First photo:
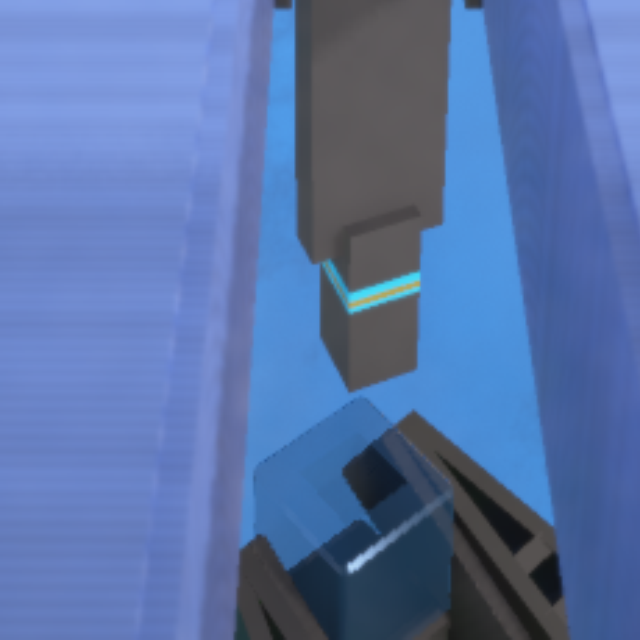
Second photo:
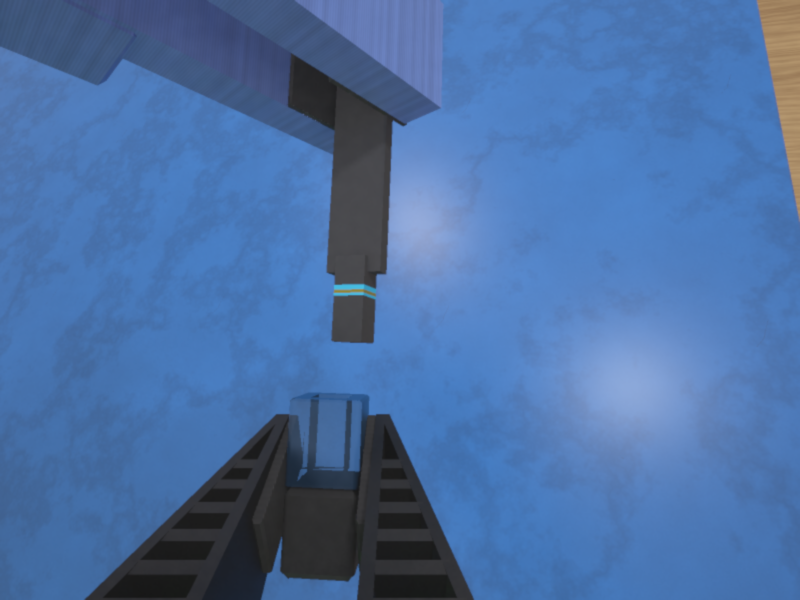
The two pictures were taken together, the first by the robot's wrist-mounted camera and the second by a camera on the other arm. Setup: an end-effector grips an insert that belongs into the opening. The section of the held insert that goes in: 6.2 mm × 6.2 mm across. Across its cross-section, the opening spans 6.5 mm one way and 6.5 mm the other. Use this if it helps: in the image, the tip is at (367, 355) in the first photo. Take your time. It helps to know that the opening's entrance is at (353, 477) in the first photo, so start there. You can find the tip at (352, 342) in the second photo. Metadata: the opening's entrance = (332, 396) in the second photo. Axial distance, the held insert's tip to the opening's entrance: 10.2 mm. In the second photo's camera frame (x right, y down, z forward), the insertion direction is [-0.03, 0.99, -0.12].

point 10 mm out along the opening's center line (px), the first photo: (353, 390)
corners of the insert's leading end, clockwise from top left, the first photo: (319, 339), (386, 317), (417, 371), (348, 395)
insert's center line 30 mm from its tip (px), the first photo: (372, 64)
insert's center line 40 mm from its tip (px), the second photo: (362, 147)
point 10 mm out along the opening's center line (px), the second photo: (334, 342)
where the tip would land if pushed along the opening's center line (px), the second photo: (350, 395)
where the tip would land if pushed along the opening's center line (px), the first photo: (367, 442)

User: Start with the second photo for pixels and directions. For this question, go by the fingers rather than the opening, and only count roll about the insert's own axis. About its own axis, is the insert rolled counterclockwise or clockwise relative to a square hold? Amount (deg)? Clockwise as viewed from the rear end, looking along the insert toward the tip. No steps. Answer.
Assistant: counterclockwise, 23°

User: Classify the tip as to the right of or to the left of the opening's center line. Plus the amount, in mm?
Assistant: right, 3.4 mm

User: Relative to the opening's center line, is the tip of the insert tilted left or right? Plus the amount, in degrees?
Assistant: 0°

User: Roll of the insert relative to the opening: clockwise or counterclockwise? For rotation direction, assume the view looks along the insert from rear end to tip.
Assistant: clockwise

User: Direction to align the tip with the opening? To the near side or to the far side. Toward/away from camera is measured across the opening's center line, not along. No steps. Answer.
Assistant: near side

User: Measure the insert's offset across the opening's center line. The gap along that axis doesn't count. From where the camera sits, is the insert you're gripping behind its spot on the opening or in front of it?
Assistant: Behind
